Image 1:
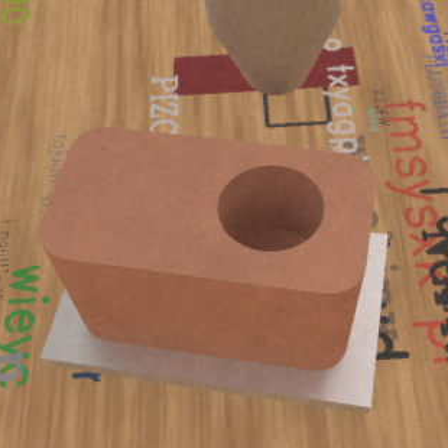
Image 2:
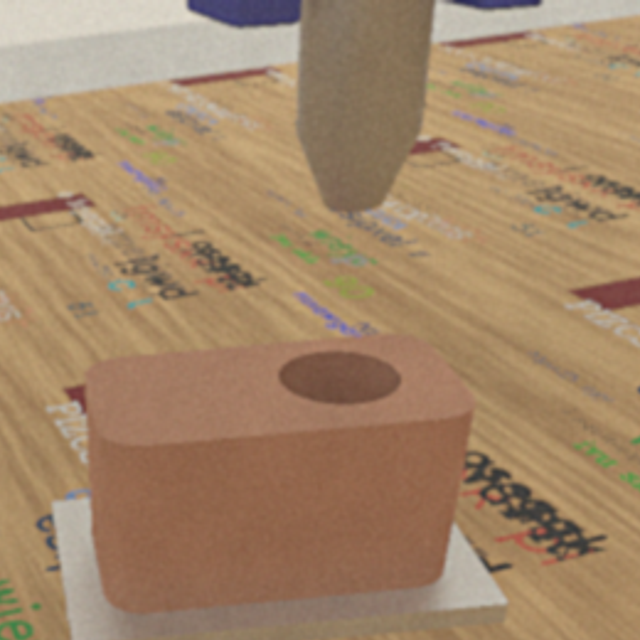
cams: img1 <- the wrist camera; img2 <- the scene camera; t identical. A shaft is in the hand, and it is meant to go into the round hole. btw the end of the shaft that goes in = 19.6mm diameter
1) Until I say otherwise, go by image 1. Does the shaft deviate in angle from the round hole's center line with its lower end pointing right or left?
right
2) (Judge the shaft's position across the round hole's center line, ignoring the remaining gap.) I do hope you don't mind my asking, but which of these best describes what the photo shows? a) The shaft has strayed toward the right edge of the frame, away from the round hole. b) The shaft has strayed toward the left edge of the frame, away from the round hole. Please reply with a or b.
a
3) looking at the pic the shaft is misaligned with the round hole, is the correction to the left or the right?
to the left
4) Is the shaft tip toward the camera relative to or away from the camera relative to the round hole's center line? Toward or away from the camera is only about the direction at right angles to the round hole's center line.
away
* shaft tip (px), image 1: (276, 73)
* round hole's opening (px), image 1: (270, 206)
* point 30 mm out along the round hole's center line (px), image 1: (271, 88)
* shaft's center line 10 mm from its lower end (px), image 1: (274, 18)
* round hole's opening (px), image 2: (339, 376)
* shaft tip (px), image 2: (353, 201)
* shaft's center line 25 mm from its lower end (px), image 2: (364, 37)
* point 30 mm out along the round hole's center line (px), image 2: (356, 209)
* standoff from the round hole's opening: 30.2 mm
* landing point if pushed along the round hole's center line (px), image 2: (336, 368)
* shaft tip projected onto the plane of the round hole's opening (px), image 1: (275, 194)
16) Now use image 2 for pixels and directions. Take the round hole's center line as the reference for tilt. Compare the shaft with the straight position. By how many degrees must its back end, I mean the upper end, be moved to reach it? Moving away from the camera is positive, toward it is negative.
+2°
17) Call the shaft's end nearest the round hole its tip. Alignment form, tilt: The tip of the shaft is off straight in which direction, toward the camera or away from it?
The tip is off straight by 2° away from the camera.
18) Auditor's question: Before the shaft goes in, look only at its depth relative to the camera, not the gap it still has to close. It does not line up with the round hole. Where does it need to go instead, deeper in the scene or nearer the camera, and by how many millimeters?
Nearer the camera, 3.2 mm
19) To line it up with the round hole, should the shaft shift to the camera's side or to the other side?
the camera's side
